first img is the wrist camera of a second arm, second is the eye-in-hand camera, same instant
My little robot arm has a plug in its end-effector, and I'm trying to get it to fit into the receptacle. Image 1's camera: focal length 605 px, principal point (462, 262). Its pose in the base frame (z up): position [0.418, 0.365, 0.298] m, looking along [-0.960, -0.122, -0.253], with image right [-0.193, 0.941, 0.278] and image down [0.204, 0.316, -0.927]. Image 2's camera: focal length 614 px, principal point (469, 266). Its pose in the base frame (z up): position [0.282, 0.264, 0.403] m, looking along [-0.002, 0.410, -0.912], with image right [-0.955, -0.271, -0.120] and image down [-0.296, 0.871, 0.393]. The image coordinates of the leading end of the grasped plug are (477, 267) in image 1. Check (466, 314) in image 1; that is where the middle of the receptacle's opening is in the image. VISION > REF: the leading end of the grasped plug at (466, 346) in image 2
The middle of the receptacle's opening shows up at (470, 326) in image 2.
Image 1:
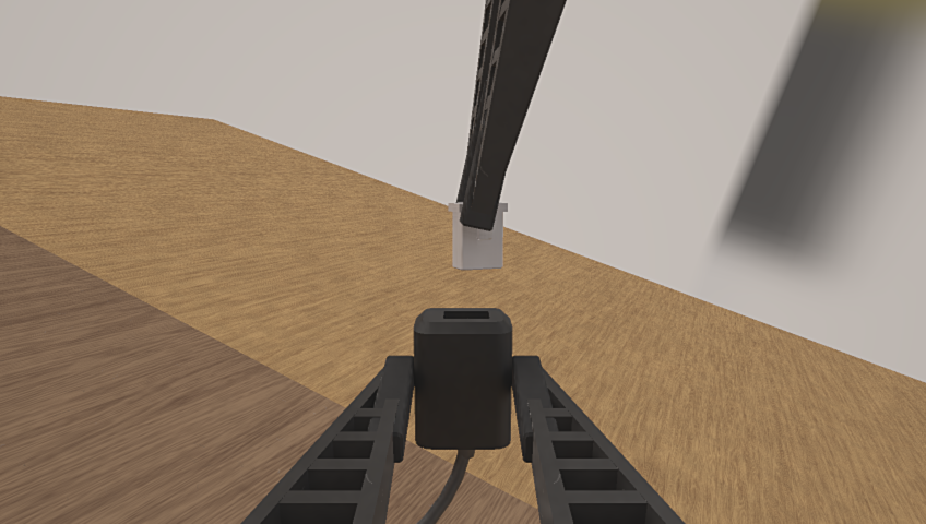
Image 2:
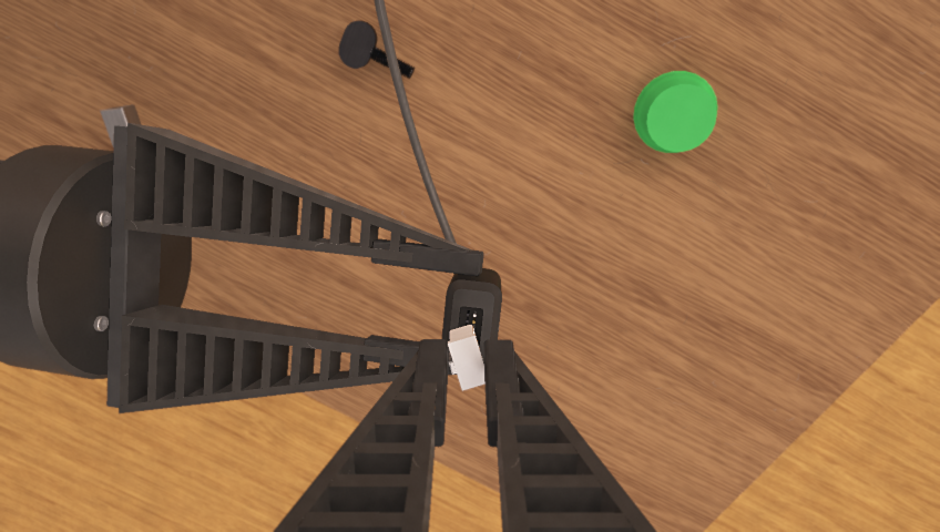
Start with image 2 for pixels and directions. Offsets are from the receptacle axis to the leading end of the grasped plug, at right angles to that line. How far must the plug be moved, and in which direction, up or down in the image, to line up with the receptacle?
2.7 mm up

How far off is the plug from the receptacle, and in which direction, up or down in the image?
2.7 mm down

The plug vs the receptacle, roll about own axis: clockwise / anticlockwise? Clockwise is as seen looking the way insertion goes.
Anticlockwise

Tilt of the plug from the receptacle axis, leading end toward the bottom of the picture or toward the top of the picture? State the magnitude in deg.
1° up

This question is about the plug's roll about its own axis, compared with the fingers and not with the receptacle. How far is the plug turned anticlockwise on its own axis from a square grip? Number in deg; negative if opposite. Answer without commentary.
17

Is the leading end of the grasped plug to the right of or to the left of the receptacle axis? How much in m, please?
0.0006 m left

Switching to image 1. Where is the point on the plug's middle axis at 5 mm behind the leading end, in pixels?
(477, 247)

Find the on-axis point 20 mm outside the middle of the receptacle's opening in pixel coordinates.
(466, 235)

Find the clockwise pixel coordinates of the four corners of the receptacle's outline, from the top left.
(444, 310), (488, 310), (489, 318), (443, 318)

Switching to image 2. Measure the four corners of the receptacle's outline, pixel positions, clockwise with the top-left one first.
(460, 306), (483, 308), (479, 346), (456, 344)

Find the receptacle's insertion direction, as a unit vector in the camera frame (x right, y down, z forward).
[0.04, -0.13, 0.99]

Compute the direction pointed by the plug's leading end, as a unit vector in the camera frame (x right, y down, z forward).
[-0.04, -0.14, 0.99]

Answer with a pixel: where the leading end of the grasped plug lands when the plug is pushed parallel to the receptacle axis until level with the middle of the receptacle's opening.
(468, 335)

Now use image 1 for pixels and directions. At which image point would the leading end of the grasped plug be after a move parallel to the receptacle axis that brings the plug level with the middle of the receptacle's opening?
(477, 315)

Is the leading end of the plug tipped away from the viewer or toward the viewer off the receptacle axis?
Toward

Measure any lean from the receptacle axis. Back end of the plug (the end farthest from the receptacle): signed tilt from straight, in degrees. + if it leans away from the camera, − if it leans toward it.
5°
